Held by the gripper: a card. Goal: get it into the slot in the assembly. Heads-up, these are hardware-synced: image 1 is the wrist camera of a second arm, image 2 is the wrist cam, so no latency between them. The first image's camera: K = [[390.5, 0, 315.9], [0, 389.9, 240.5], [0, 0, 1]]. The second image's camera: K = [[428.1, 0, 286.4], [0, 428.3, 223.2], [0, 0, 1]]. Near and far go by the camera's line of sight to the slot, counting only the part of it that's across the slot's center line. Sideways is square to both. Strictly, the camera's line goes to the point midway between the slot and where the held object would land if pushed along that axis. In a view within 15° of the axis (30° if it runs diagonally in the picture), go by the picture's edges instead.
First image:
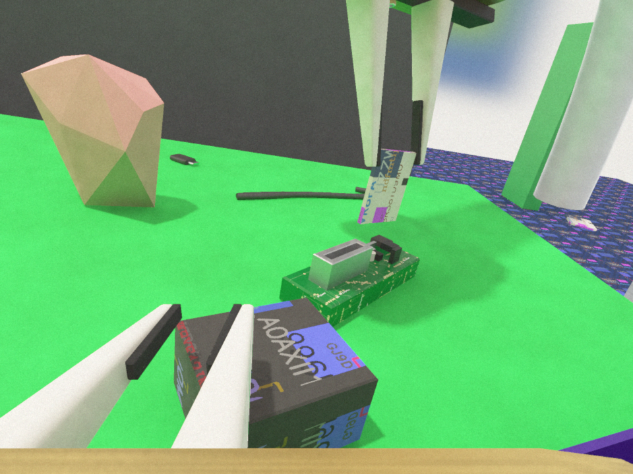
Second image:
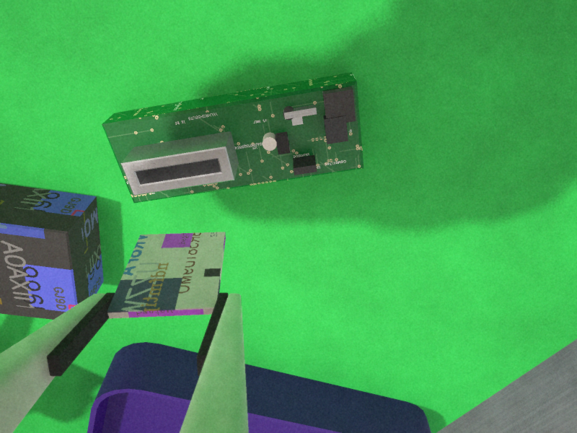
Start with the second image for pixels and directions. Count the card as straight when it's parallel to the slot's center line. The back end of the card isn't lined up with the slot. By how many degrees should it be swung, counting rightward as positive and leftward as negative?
-3°
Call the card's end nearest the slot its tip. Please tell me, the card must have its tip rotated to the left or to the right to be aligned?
To the right.
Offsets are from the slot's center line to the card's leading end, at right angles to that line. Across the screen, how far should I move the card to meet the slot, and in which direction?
8.9 mm to the left
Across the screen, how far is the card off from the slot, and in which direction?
8.9 mm to the right
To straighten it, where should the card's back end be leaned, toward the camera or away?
It should be leaned away from the camera.
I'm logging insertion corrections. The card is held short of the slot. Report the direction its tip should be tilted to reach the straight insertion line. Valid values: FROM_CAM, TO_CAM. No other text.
TO_CAM
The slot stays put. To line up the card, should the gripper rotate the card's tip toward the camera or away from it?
Rotate the tip 2° toward the camera.
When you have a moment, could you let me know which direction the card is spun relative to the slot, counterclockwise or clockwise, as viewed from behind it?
Clockwise
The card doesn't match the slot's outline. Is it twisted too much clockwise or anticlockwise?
clockwise
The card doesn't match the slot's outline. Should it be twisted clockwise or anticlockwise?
anticlockwise
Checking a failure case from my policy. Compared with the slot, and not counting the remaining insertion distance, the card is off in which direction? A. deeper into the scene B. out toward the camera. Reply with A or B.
A
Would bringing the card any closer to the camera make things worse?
No
